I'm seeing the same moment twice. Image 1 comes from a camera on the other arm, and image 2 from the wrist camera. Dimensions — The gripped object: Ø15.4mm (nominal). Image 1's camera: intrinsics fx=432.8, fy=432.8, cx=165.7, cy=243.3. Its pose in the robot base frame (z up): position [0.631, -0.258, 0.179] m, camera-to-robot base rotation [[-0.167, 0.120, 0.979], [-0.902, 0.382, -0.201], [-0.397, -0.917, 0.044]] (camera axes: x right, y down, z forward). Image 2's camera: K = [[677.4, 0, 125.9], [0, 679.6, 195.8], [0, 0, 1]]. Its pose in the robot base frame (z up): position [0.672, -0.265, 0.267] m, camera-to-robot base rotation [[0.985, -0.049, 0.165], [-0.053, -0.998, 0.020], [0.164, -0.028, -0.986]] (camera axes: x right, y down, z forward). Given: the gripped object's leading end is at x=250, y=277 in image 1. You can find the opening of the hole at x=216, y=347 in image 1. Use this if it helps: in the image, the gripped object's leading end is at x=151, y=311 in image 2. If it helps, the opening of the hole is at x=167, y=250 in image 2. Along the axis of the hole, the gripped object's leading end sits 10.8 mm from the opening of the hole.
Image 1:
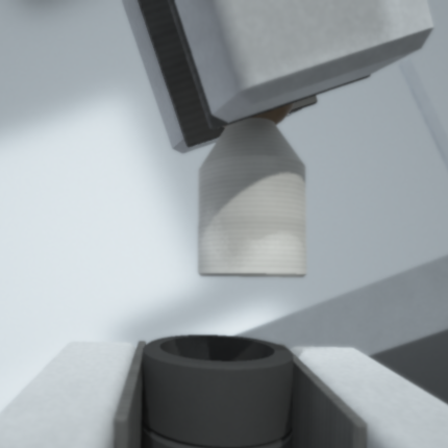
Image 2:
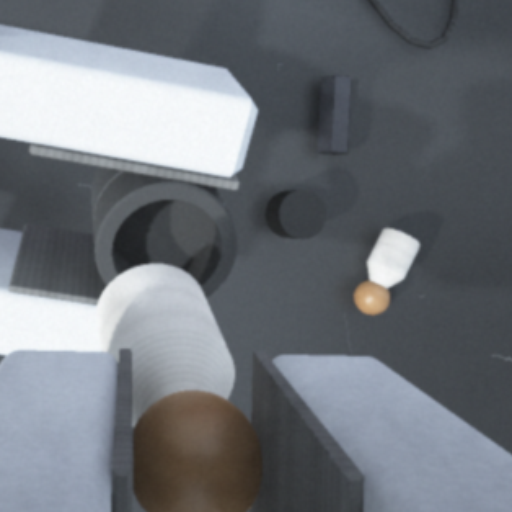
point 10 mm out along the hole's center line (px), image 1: x=217, y=280
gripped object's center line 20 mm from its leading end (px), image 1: x=250, y=141
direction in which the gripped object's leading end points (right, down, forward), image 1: [-0.01, 1.00, -0.07]
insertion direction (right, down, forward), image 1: [-0.02, 1.00, -0.03]
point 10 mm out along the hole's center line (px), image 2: x=176, y=283
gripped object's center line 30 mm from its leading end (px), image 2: x=197, y=473
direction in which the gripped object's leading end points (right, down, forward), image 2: [-0.12, -0.38, 0.92]
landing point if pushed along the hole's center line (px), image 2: x=143, y=273
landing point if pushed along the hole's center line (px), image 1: x=249, y=352
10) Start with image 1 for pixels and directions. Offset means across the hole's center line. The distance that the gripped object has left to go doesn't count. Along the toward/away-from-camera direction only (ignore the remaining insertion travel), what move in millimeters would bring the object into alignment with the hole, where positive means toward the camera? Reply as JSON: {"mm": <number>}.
{"mm": -2.1}
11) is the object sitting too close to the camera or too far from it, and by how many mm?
too close to the camera, 2.1 mm
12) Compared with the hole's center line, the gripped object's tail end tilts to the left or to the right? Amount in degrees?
left, 1°
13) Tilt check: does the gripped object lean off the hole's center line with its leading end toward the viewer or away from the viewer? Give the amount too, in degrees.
toward, 3°
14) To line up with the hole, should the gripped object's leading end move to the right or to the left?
left
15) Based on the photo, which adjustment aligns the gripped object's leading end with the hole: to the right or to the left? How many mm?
left, 4.8 mm
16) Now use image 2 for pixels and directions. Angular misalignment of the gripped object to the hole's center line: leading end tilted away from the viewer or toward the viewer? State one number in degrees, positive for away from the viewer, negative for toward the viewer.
-1
